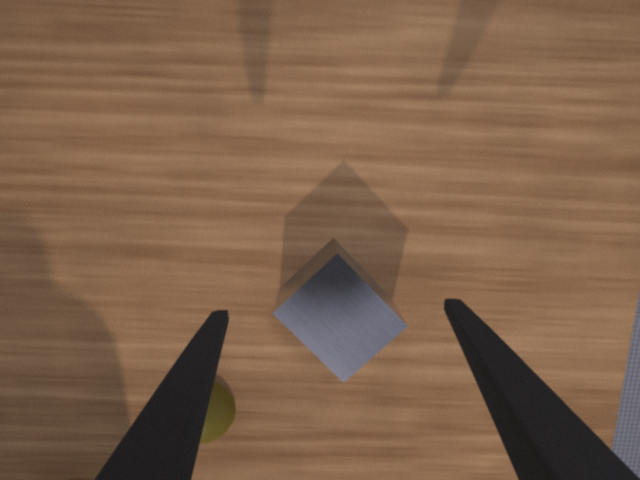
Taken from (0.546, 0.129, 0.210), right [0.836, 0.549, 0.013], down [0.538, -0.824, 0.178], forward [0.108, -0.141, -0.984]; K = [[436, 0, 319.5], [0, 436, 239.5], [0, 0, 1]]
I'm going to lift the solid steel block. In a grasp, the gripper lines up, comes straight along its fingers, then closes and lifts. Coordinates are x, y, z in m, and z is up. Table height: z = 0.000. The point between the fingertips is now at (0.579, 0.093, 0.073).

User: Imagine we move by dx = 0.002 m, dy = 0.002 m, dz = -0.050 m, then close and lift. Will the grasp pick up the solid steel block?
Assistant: No.
